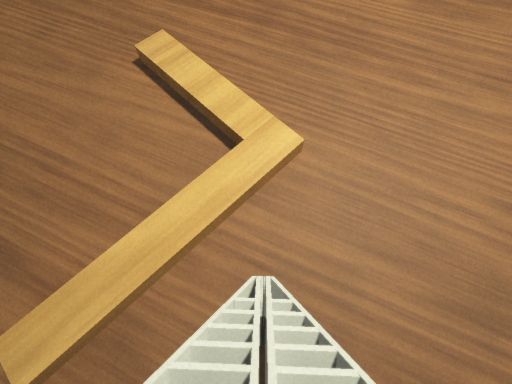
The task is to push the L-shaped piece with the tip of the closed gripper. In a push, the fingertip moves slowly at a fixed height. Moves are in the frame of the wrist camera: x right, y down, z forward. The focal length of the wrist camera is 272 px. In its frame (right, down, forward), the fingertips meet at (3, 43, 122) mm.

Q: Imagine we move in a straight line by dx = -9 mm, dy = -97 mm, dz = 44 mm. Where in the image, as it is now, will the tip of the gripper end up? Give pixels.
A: (245, 104)

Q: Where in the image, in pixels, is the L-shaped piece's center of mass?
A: (186, 163)

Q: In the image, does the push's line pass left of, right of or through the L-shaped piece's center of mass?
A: Right of it

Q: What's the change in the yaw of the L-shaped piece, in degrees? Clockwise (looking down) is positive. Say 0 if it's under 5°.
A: -21

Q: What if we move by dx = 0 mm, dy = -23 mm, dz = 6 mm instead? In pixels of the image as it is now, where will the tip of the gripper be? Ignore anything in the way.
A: (262, 233)
